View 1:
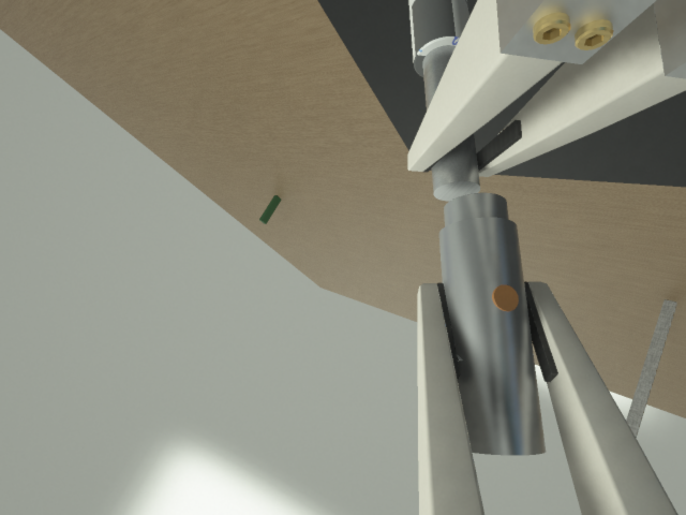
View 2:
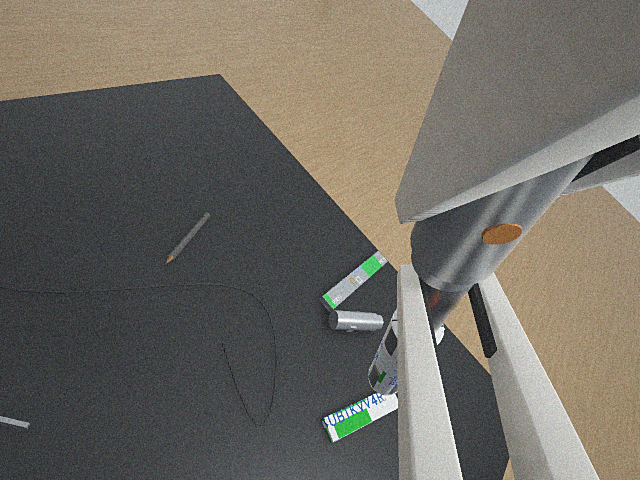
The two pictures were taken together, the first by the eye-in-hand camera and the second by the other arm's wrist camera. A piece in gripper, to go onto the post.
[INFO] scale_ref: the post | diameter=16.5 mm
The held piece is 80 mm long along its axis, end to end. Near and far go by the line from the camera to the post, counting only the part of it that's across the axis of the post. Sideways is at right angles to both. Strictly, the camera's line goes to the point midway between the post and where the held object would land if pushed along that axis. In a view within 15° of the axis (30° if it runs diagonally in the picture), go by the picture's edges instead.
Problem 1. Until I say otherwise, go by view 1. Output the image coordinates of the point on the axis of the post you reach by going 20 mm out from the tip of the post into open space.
(461, 243)
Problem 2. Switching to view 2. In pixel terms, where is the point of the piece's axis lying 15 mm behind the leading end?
(460, 235)
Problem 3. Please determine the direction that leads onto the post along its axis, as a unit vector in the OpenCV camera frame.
[0.00, 0.53, 0.85]
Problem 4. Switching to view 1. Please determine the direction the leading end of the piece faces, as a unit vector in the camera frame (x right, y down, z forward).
[0.00, -0.96, 0.29]
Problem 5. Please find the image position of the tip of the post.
(456, 191)
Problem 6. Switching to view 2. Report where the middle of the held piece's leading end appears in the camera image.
(445, 260)
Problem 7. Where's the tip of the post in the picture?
(455, 264)
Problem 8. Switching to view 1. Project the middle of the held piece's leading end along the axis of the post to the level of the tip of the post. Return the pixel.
(472, 190)
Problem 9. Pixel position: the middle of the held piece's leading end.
(474, 205)
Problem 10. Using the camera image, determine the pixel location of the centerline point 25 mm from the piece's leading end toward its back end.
(481, 273)
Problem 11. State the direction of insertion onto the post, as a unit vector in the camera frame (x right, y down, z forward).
[-0.01, -0.96, 0.29]
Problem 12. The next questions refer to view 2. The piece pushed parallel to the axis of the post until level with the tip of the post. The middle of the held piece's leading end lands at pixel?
(440, 269)
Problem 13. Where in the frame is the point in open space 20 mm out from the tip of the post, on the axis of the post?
(475, 232)
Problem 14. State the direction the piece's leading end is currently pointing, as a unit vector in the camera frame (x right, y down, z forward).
[-0.01, 0.53, 0.85]
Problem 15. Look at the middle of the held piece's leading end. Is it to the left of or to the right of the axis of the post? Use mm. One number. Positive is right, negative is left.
-3
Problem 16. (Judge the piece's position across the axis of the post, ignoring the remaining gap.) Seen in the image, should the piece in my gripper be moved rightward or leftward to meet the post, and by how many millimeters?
Rightward, 3 mm
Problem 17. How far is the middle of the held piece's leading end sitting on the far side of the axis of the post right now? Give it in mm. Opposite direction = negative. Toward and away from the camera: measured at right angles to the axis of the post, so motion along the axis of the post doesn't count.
-5
